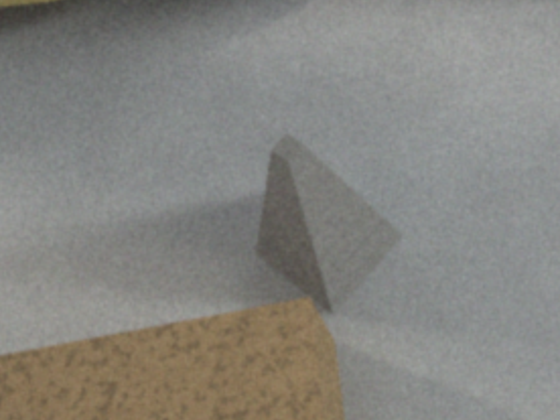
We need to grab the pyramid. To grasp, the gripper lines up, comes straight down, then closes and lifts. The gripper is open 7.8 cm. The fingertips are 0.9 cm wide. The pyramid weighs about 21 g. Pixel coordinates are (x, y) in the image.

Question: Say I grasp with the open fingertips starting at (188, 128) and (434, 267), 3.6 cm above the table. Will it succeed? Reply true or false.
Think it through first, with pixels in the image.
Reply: Way in: clear.
The fingers overlap it by 2.2 cm from their tips.
Width at the pads: 1.5 cm
Once gripped, the pads press on it about 15° from head-on.
Weight: about 21 g
Center of mass: (319, 220), 0.1 cm horizontally from the middle of where it's gripped
The pads can hold that.
Answer: true
